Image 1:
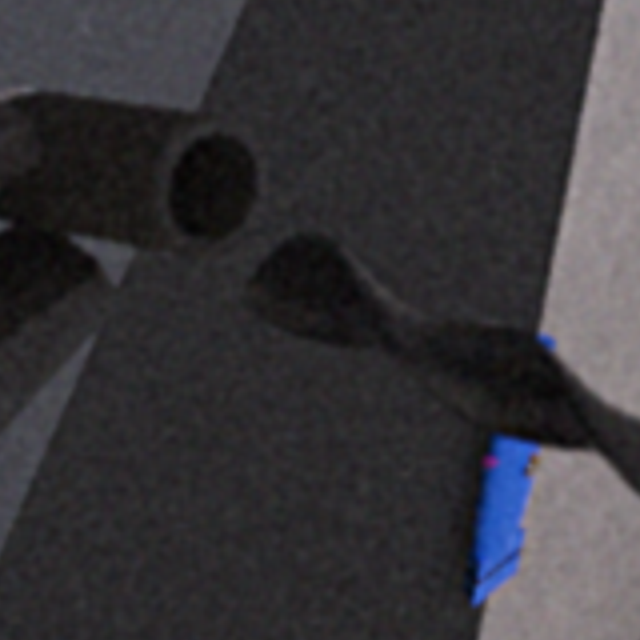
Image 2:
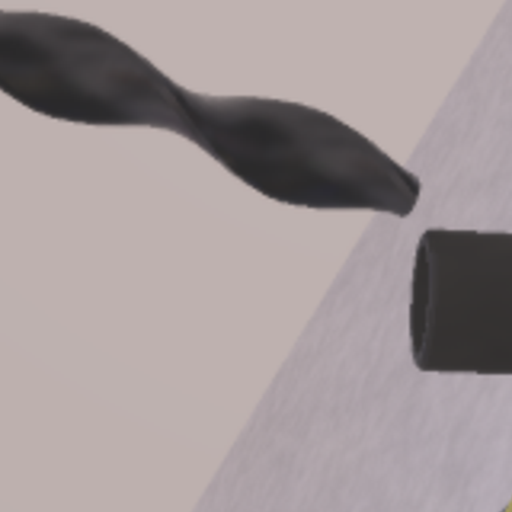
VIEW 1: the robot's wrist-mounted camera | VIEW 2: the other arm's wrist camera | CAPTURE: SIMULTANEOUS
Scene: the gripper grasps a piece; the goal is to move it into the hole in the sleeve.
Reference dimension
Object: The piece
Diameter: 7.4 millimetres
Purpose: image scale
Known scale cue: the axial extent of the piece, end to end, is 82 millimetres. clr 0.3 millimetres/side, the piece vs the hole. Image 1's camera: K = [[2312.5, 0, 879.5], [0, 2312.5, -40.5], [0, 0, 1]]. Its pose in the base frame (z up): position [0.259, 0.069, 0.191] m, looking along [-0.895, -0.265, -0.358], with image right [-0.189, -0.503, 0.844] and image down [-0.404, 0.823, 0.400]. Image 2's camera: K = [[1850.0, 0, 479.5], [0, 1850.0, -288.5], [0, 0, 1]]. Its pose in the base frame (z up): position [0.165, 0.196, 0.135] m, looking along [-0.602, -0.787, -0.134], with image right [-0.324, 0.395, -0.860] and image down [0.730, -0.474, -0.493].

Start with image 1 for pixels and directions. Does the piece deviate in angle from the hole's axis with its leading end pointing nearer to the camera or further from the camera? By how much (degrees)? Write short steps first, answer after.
Leading end at [275, 268]
30 mm back along its center line: [606, 429]
If it were straight, that would be at [581, 327]
The difference has a component of 58.7 px further from the camera
At about 10.03 px/mm, that's 58.7 / 10.03 = 5.9 mm
Its tail end leans asin(5.9 / 30) = 11° that way, so its leading end points nearer to the camera
Final answer: Nearer, 11°

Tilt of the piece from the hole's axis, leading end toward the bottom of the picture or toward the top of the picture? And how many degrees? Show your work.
Leading end at [275, 268]
30 mm back along its center line: [606, 429]
If it were straight, that would be at [581, 327]
The difference has a component of 98.6 px toward the bottom of the picture
At about 15.49 px/mm, that's 98.6 / 15.49 = 6.4 mm
Its tail end leans asin(6.4 / 30) = 12° that way, so its leading end points toward the top of the picture
Final answer: Up, 12°

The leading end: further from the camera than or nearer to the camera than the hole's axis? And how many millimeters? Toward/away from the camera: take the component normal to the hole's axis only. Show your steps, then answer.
Image 1: leading end at [275, 268], hole at [214, 187]
Image 2: leading end at [408, 196], hole at [420, 299]
Let g be the gap along the axis, d the offset away from image 1's camera, and s the offset downward in image 1
s ≈ 4.8 mm
In image 1 it looks 5.4 mm out along the axis: 0.63 g + 0.77 d - 0.02 s = 5.4
In image 2 it looks 1.3 mm out along the axis: 0.99 g + 0.08 d - 0.13 s = 1.3
Solving: g = 1.5 mm, d = 5.9 mm
Final answer: Further, 5.9 mm
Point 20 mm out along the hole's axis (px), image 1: [409, 220]
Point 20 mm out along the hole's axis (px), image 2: [154, 286]
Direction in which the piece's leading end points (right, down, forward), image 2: [0.91, 0.38, 0.15]
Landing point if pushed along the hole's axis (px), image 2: [427, 197]
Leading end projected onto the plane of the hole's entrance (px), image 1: [262, 265]
